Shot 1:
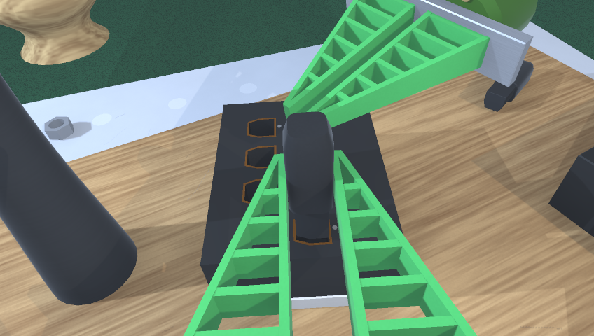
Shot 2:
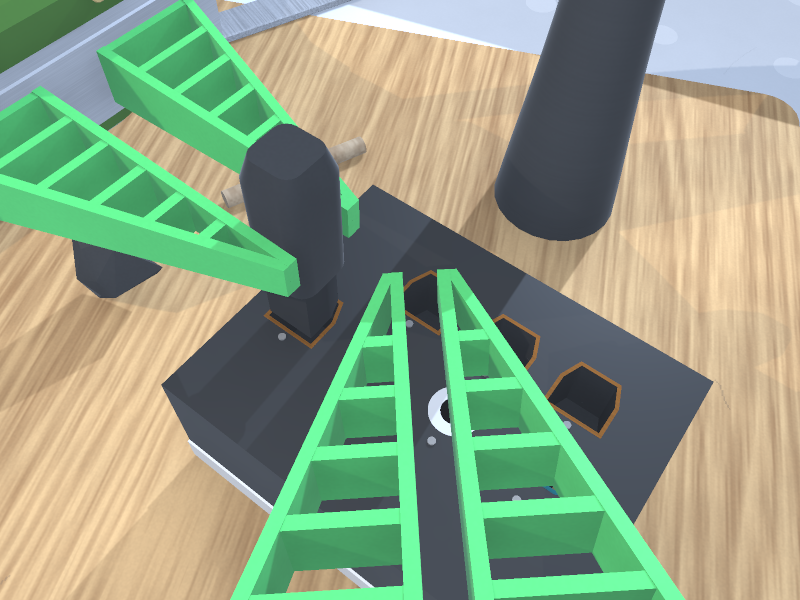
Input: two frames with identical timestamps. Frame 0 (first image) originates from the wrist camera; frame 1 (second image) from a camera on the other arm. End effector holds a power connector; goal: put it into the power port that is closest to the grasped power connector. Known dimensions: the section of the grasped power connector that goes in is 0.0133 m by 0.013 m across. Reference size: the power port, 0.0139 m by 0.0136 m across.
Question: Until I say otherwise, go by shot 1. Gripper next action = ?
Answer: It's lined up and straight, so slide it straight in.
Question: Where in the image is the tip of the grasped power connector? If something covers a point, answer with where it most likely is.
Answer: [311, 225]
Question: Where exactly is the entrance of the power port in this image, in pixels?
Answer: [311, 229]
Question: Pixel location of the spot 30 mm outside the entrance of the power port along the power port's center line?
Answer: [309, 180]
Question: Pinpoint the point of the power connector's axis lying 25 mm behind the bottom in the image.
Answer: [309, 185]
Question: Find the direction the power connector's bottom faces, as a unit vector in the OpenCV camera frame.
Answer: [0.05, 0.70, 0.71]
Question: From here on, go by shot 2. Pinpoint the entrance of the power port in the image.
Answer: [307, 311]
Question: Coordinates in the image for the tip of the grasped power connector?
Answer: [307, 307]
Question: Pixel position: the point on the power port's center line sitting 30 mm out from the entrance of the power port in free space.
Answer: [297, 237]
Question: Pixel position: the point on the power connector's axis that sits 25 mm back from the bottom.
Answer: [299, 246]
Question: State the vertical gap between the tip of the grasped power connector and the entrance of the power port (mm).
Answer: 2.1
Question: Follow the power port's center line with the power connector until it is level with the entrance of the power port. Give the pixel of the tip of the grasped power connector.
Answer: [308, 312]
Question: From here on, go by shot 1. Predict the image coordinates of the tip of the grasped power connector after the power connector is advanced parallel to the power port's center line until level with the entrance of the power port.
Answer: [311, 228]
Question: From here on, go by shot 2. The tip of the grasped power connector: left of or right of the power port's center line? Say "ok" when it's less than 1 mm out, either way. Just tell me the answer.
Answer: ok
